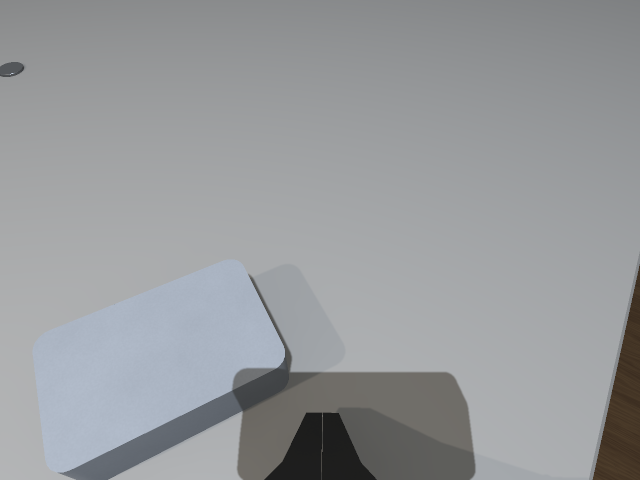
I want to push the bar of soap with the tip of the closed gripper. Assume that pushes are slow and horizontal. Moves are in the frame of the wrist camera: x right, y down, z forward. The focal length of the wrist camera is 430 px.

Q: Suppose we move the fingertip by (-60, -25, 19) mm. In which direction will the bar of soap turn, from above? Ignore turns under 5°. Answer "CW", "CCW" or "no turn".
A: CCW
